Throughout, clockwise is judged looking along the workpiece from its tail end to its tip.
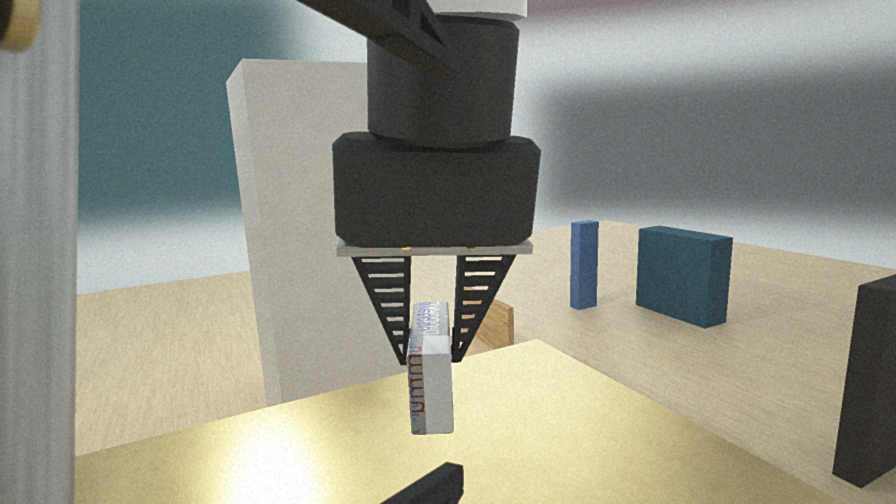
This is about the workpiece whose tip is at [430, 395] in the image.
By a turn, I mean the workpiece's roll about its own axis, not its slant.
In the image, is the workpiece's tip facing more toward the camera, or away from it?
Toward

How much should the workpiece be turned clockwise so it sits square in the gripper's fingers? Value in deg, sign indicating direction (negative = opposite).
-4

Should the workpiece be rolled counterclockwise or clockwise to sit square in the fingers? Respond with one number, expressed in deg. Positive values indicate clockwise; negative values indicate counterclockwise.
-4
